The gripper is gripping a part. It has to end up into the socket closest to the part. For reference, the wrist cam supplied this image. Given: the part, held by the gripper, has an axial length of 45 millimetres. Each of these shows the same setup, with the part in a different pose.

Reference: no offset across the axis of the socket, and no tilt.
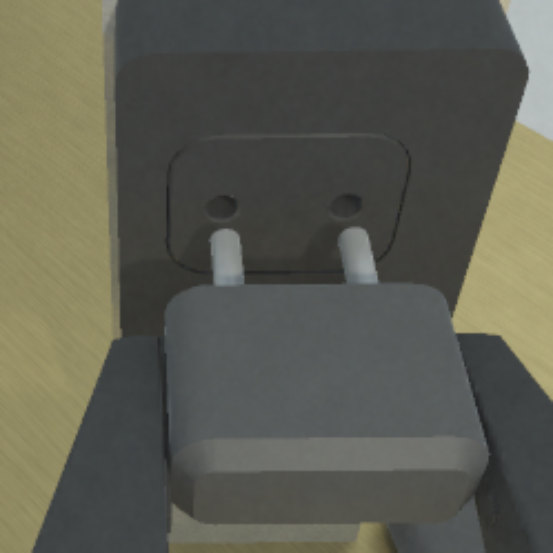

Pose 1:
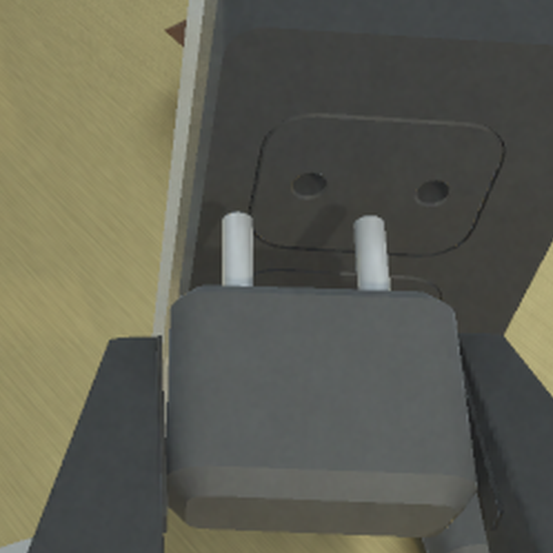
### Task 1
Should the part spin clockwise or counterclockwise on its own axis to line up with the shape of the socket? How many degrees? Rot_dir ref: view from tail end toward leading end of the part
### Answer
clockwise, 3°
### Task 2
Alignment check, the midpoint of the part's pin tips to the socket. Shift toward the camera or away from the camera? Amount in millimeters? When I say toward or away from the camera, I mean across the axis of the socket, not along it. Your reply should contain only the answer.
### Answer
away, 5.1 mm
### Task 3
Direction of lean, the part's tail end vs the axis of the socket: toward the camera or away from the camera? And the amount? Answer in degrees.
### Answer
away, 8°
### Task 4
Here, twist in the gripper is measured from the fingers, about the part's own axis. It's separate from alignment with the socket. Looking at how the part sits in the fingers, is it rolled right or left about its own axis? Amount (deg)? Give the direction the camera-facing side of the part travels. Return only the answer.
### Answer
0°
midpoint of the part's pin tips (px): [302, 220]
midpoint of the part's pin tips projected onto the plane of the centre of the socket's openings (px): [298, 176]
